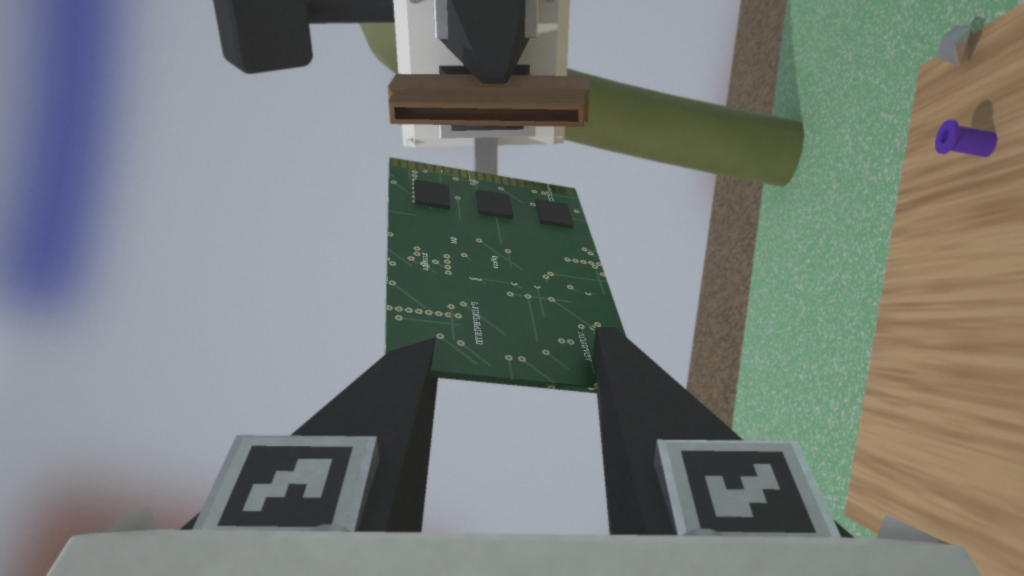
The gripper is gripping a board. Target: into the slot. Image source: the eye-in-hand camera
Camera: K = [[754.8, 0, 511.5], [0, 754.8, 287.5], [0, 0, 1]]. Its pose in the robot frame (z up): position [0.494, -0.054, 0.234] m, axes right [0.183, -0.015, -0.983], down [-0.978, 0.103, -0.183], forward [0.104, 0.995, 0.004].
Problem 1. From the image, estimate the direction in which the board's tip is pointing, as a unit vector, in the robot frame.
[0.67, 0.70, 0.23]
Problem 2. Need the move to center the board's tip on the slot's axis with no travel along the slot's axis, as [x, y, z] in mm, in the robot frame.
[7.2, -5.3, 1.9]
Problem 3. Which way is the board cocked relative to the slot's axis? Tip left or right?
left
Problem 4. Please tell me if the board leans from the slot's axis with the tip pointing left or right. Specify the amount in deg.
10° left
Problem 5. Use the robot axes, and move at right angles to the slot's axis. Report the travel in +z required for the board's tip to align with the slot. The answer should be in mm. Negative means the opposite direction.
+1.9
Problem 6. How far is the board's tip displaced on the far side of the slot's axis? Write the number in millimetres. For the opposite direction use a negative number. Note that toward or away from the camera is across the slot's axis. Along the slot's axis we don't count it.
+8.9
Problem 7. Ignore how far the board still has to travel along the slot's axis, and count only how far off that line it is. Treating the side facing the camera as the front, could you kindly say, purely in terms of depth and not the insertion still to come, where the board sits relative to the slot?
Behind it
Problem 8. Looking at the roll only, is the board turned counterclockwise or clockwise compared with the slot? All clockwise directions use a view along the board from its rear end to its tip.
clockwise
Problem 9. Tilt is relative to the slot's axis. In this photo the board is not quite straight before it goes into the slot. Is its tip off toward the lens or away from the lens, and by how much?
Toward the lens, 8°
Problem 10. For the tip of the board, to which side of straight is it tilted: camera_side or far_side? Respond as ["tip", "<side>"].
["tip", "camera_side"]
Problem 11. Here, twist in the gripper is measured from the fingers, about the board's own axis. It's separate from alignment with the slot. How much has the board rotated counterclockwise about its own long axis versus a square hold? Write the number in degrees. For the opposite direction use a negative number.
-14
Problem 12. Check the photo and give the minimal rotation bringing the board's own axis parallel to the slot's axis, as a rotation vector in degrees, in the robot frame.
[-8, 5, 8]
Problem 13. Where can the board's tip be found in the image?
(484, 175)
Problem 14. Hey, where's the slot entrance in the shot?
(486, 114)
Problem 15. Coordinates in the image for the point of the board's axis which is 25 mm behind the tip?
(494, 235)
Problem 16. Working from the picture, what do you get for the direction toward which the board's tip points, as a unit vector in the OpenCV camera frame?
[-0.12, -0.63, 0.77]
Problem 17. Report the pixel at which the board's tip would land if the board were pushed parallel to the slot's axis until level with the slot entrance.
(489, 149)
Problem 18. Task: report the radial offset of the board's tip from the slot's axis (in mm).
9.2
